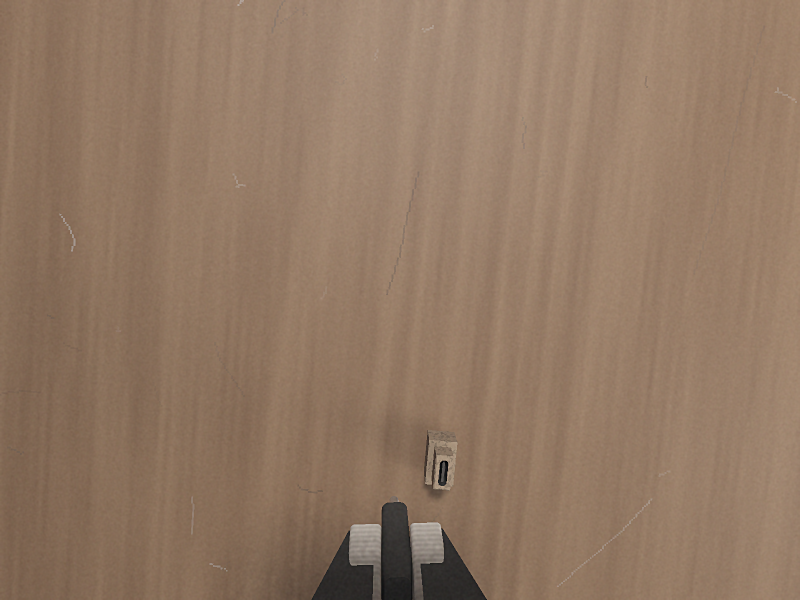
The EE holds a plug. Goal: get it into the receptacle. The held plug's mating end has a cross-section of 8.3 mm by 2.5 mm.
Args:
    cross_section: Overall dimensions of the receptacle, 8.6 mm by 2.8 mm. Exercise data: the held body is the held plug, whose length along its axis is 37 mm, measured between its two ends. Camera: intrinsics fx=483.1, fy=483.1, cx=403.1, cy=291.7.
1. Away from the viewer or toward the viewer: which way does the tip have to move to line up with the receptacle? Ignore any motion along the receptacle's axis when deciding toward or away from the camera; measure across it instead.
toward
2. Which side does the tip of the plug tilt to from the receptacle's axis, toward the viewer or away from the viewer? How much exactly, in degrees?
1° toward
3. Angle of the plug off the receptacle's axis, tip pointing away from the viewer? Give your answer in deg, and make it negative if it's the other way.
-1
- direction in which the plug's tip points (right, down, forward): [-0.04, -0.06, 1.00]
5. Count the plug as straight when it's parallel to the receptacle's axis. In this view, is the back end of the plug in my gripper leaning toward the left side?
No
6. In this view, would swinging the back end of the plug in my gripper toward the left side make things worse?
No
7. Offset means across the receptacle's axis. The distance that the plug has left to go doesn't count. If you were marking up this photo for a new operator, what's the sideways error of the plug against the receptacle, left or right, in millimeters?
Left, 15.9 mm
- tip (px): (393, 509)
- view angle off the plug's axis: 28°
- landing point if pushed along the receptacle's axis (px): (394, 482)
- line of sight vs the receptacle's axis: 24°
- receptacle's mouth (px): (443, 473)
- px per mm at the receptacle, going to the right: 3.1
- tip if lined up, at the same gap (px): (448, 499)
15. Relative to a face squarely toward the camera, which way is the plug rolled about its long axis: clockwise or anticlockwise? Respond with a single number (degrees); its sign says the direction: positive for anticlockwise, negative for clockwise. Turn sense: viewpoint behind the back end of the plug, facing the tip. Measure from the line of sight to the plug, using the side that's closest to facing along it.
-2
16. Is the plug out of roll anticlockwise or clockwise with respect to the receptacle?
anticlockwise
